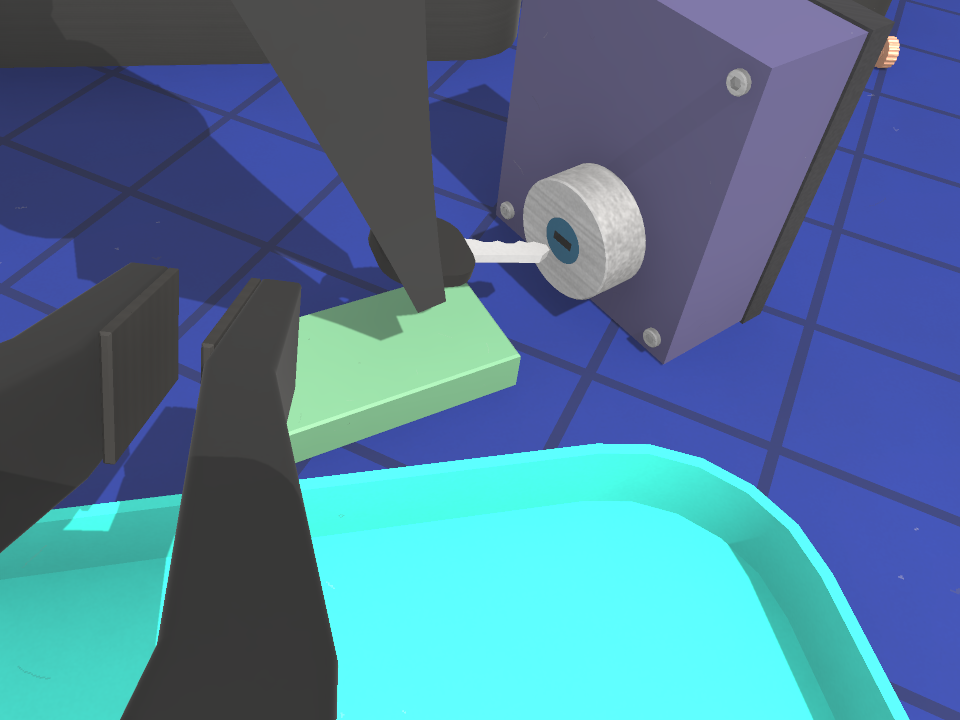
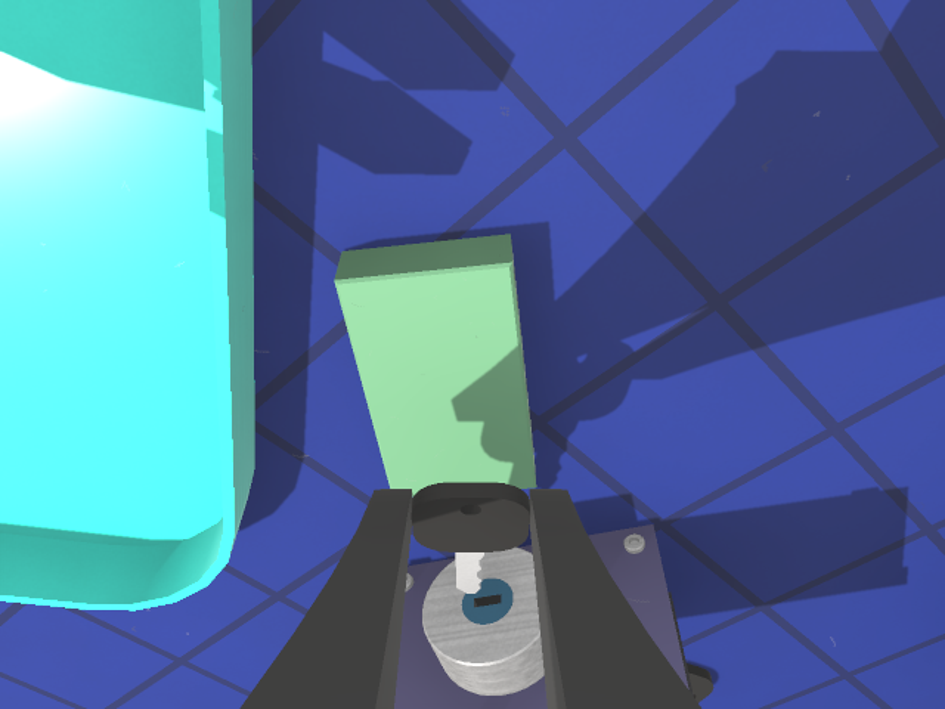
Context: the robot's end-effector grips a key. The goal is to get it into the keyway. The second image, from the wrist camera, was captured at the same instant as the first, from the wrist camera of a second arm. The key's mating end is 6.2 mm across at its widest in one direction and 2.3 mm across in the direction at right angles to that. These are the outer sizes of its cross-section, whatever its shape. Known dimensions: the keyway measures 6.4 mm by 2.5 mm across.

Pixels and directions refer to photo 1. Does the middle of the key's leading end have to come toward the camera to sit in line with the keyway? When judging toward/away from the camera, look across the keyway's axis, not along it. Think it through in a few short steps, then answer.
Photo 1: tip at [546, 251], keyway at [562, 240]
Photo 2: tip at [470, 588], keyway at [487, 600]
Let g be the gap along the axis, d the offset away from photo 1's camera, and s the offset downward in photo 1
s ≈ 0.7 mm
In photo 1 it looks 4.5 mm out along the axis: 0.82 g + 0.58 d = 4.5
In photo 2 it looks -2.2 mm across the axis (right is positive): 0.86 d - 0.5 s = -2.2
Solving: g = 7.0 mm, d = -2.2 mm
=> No
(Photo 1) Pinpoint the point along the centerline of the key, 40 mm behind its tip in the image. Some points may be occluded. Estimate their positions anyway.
[392, 249]
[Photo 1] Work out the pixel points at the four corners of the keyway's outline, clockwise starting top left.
[554, 229], [571, 244], [570, 252], [553, 237]
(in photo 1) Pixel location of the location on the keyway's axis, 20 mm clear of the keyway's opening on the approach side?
[498, 268]
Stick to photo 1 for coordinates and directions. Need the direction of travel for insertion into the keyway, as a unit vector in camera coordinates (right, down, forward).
[0.80, -0.40, 0.45]
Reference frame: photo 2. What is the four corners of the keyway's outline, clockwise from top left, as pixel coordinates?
[473, 598], [501, 594], [501, 603], [473, 607]
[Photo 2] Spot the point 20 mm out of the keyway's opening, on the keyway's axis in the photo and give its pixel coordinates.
[463, 546]
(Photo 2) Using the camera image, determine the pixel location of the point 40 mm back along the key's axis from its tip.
[470, 500]
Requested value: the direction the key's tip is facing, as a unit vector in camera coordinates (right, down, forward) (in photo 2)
[0.00, 0.63, 0.78]
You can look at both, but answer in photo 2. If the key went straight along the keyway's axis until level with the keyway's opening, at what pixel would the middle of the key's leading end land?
[479, 606]
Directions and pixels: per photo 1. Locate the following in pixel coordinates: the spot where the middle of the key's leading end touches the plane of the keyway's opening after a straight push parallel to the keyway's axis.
[568, 241]
